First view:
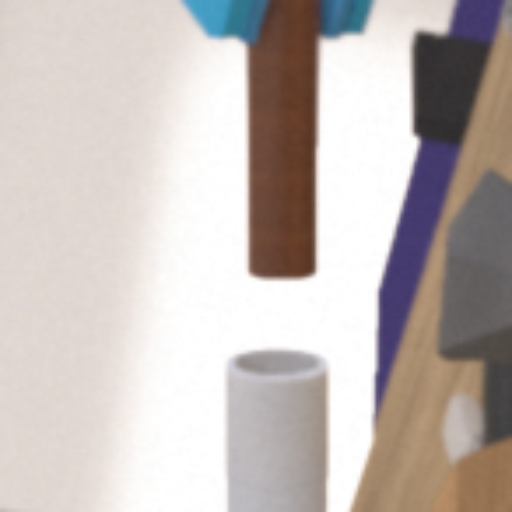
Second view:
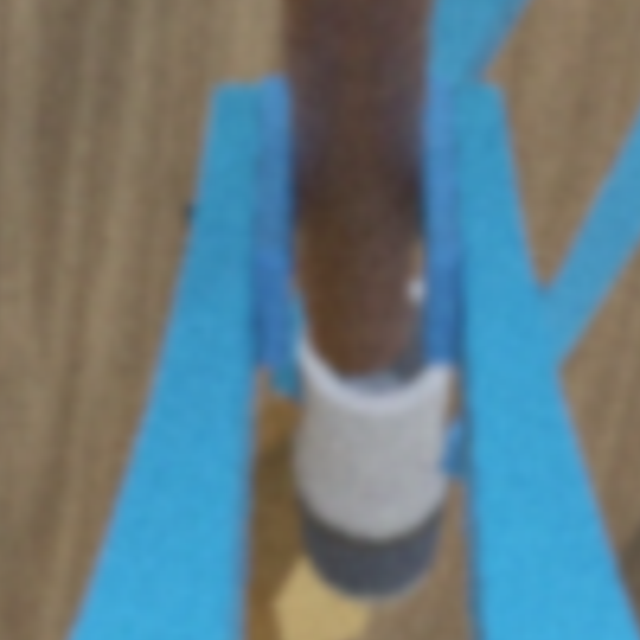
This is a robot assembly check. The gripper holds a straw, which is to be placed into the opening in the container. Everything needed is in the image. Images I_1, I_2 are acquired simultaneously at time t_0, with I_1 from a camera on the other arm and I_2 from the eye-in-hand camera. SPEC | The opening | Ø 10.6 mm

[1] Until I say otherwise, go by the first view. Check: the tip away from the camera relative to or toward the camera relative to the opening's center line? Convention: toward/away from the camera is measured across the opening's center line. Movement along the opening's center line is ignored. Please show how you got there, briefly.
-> The first view: tip at (282,273), opening at (277,362)
The second view: tip at (357,327), opening at (377,339)
Let g be the gap along the axis, d the offset away from the first view's camera, and s the offset to the right in the first view
s ≈ 0.7 mm
In the first view it looks 10.9 mm out along the axis: 0.95 g + 0.31 d = 10.9
In the second view it looks 1.0 mm out along the axis: 0.29 g - 0.86 d + 0.42 s = 1.0
Solving: g = 10.6 mm, d = 2.7 mm
So: Away
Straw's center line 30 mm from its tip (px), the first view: (282,29)
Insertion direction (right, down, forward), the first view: [0.00, 0.97, 0.25]
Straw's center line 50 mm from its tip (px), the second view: (357,105)
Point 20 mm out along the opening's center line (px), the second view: (379,270)
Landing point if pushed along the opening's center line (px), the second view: (356,361)
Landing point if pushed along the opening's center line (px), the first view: (282,355)
